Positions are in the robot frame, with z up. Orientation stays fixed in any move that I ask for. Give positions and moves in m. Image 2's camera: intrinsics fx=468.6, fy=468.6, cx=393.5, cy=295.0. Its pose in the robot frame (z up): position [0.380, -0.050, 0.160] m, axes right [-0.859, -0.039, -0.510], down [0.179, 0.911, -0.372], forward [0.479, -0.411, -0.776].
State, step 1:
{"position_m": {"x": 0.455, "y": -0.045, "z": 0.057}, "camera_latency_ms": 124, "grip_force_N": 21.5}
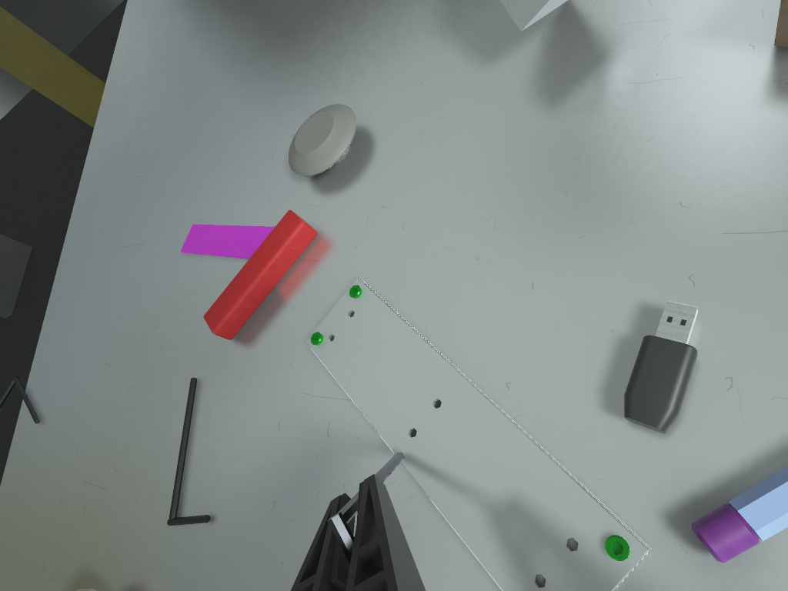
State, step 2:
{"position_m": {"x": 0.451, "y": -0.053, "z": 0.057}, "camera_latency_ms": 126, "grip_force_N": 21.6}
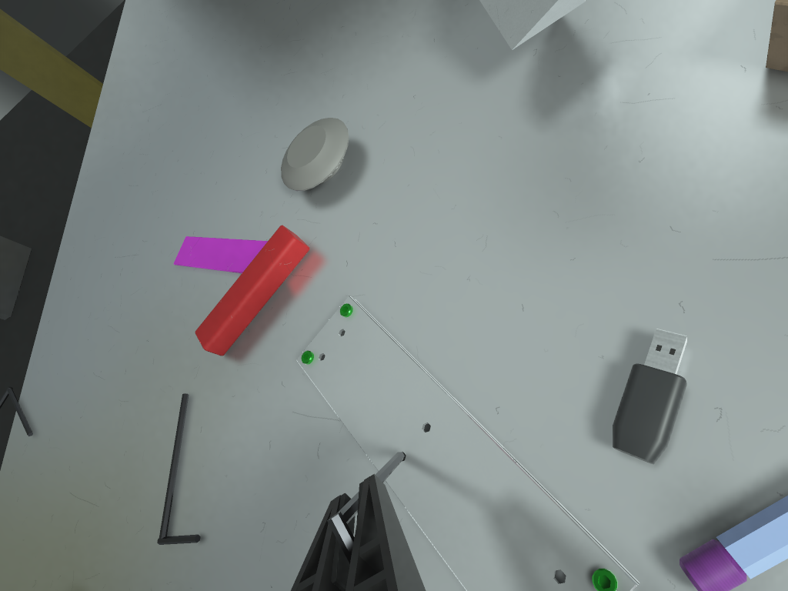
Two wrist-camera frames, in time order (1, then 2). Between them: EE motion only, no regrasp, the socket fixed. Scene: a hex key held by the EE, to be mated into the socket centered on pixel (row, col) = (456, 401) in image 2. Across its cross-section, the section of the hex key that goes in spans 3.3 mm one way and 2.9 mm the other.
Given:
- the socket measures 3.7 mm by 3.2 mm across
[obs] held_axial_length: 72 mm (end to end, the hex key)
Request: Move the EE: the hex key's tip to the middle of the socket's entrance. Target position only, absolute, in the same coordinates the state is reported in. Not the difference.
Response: {"x": 0.452, "y": -0.053, "z": 0.055}
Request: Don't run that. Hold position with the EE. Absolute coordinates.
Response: {"x": 0.451, "y": -0.053, "z": 0.057}
